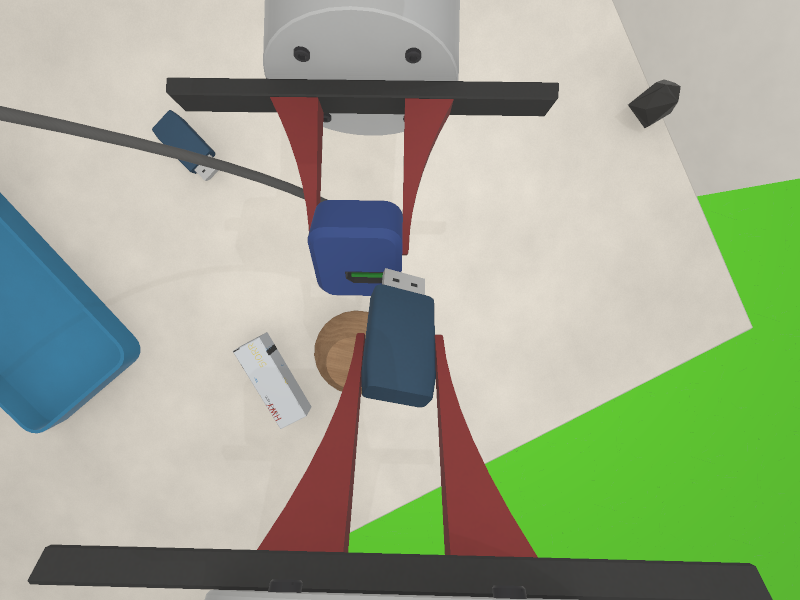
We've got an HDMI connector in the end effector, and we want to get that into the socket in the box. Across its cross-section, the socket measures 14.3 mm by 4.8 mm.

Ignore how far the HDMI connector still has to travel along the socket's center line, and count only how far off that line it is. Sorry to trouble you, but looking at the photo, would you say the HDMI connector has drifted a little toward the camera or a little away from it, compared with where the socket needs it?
toward
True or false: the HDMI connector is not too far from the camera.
True
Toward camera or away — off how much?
1.4 mm toward the camera.
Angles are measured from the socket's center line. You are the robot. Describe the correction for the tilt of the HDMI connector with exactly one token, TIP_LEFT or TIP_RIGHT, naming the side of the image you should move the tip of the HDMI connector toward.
TIP_LEFT
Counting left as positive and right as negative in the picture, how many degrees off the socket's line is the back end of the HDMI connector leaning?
2°
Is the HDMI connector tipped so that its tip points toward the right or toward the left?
Its tip points toward the right.
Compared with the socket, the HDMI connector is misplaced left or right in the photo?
Right
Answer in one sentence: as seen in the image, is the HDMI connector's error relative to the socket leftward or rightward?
Its error is rightward.
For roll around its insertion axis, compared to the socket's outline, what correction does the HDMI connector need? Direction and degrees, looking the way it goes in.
Counterclockwise 18°
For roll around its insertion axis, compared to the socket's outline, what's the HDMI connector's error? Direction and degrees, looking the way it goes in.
Clockwise 18°
